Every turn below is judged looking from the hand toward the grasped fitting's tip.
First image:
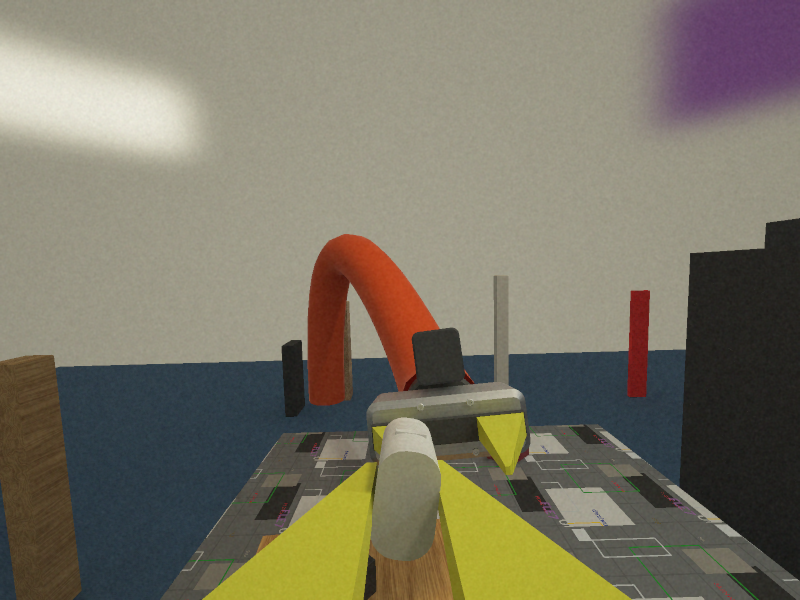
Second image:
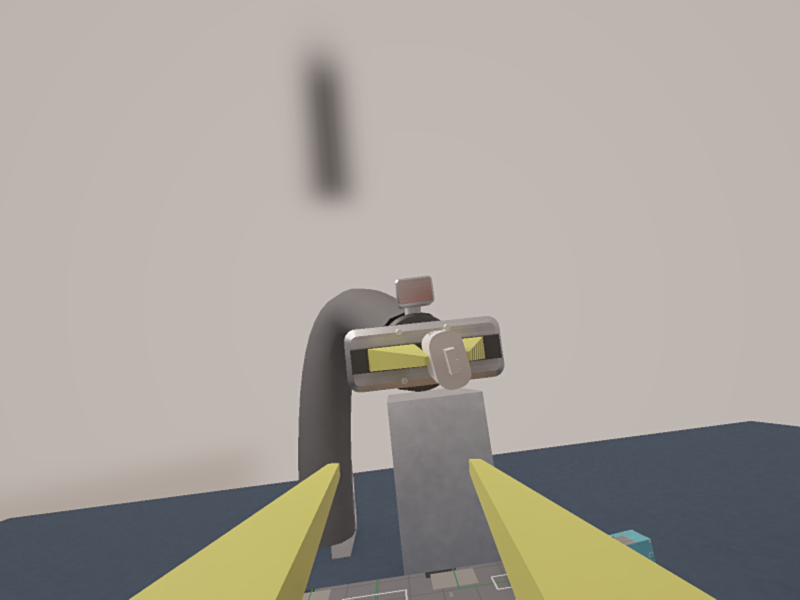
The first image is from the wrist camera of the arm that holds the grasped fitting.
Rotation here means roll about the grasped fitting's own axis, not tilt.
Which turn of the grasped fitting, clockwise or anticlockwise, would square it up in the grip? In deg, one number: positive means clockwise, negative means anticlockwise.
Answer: -9.1
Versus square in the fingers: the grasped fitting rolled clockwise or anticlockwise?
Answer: clockwise
